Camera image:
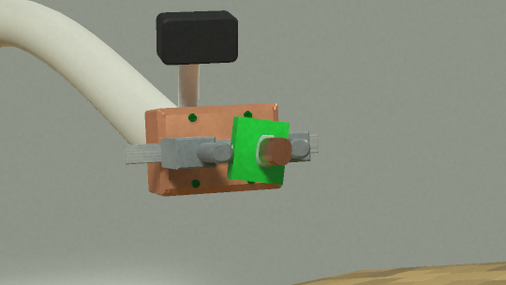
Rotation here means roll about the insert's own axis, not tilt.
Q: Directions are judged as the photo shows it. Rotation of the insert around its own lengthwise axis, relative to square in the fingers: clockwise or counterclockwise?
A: Clockwise
